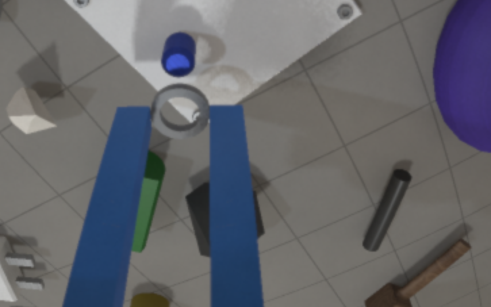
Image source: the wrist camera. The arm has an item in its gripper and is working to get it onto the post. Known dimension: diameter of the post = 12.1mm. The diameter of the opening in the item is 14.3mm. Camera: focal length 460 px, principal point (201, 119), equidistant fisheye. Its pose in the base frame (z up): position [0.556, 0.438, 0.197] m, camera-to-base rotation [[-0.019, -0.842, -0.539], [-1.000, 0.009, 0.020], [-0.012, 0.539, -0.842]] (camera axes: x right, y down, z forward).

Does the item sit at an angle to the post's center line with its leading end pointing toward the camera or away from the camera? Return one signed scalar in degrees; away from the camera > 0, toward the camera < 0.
0

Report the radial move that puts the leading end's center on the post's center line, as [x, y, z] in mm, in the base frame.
[16.0, 0.5, 0.0]

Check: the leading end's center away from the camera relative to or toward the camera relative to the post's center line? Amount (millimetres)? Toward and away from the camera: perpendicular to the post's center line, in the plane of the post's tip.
away, 16 mm

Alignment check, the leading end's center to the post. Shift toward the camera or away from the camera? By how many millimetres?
toward, 16 mm

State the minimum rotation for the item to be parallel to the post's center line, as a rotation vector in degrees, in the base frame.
[0, 0, 0]

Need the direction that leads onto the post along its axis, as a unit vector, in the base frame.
[0.00, 0.00, -1.00]

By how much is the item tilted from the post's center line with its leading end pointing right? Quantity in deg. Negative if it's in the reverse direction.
0

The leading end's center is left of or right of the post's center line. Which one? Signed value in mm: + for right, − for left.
3

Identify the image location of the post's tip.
(177, 64)

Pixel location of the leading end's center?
(180, 108)

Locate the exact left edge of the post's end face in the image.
(166, 63)

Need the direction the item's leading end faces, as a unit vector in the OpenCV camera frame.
[0.01, -0.54, 0.84]

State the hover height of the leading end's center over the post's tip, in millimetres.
3 mm

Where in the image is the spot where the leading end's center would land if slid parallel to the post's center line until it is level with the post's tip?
(180, 104)

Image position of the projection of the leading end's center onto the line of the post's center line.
(177, 68)

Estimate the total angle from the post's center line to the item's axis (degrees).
0 degrees
